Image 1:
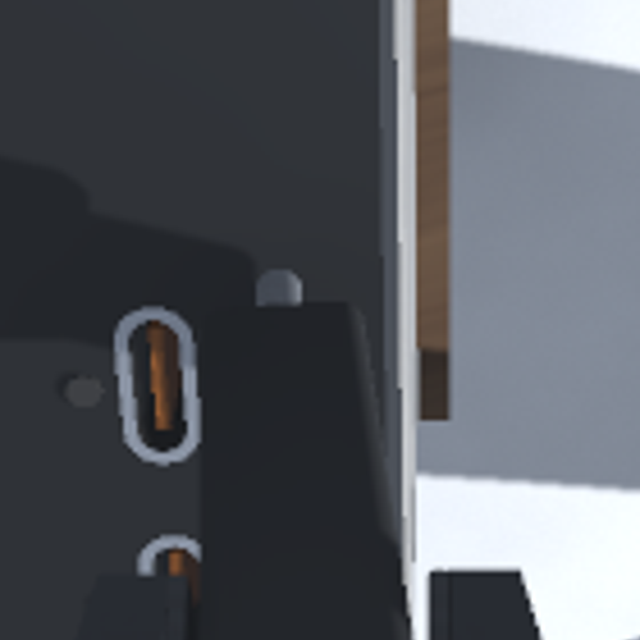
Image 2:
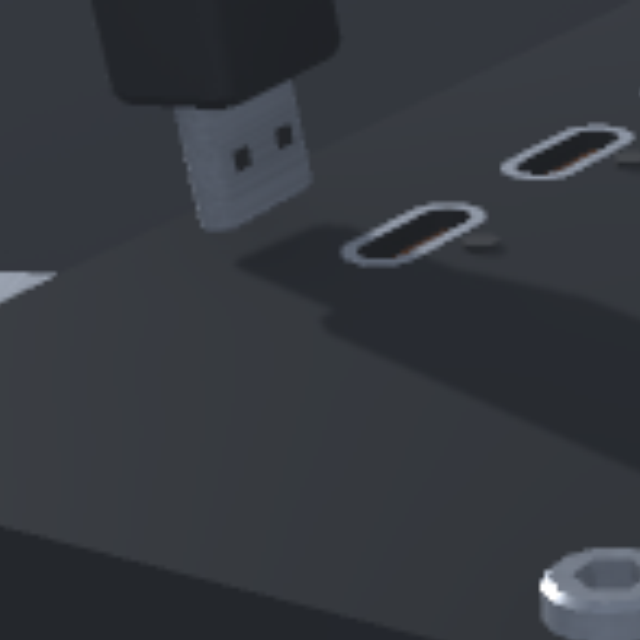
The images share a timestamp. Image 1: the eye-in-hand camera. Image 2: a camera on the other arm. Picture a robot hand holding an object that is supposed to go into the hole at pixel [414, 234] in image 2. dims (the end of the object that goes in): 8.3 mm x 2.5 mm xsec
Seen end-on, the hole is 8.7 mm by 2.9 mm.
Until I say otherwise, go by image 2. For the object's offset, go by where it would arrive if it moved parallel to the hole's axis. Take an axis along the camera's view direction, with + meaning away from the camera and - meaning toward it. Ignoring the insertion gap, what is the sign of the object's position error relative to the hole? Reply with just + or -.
+
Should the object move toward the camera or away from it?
toward
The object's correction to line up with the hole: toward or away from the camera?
Toward
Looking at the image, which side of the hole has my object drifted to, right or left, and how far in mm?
Left, 8.2 mm
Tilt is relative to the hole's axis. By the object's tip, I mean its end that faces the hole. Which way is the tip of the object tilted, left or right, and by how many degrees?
Right, 6.0 degrees
